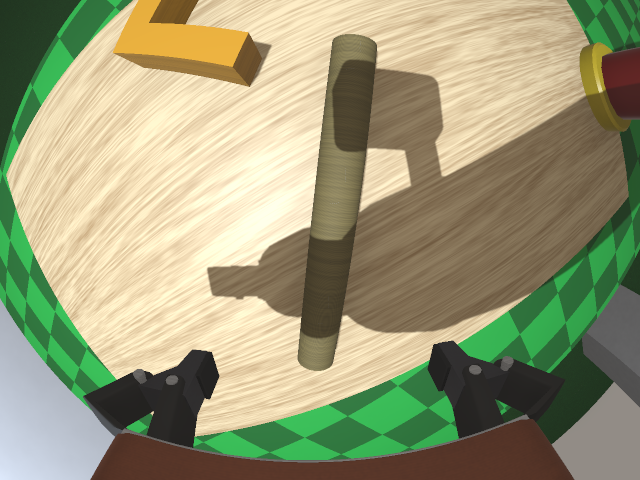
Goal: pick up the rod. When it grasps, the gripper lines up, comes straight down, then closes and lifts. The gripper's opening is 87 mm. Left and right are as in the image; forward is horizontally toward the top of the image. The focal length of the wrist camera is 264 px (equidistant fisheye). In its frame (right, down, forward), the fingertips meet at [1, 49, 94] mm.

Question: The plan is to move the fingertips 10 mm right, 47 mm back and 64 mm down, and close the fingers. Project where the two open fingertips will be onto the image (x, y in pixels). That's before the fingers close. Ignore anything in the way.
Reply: [272, 354] and [397, 348]

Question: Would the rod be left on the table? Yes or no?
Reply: No
